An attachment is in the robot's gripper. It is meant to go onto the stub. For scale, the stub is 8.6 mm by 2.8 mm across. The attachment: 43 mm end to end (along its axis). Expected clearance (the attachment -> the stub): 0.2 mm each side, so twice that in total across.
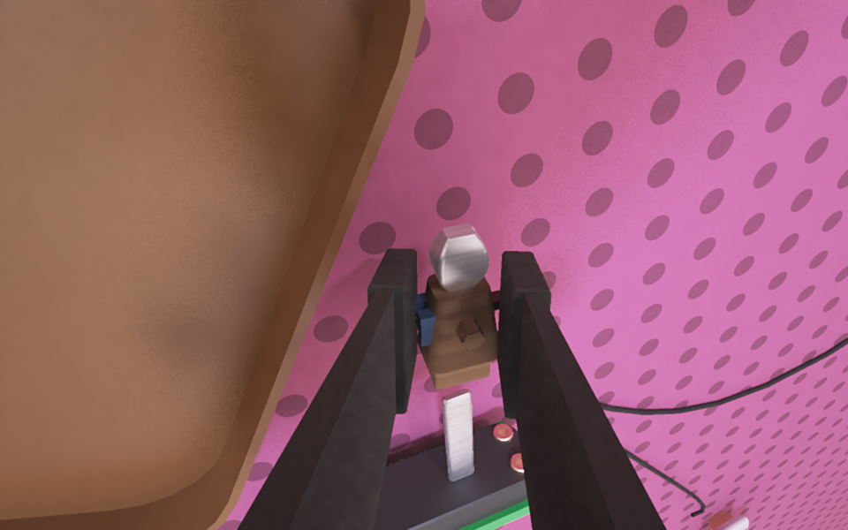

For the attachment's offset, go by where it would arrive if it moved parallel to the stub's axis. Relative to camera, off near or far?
Near

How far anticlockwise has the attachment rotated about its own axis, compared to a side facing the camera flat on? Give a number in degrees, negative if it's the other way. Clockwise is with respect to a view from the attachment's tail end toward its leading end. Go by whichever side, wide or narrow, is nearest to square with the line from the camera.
19

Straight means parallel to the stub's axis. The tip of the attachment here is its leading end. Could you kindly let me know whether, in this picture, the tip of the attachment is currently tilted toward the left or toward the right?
The tip is tilted toward the left.

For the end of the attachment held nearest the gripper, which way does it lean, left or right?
right

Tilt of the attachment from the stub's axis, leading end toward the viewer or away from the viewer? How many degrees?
1° toward

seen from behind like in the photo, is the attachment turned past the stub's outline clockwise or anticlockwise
clockwise

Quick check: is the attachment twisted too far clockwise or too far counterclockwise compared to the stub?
clockwise

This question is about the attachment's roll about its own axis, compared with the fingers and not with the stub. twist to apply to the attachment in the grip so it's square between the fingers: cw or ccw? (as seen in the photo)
cw

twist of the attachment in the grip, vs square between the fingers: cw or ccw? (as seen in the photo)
ccw

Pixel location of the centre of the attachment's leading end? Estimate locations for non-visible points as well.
[458, 371]

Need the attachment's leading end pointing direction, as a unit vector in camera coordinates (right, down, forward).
[0.04, 0.79, 0.61]

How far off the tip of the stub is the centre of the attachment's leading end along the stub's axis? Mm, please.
11.5 mm

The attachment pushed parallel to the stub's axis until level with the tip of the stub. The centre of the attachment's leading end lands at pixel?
[459, 399]

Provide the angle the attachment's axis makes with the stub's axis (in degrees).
2
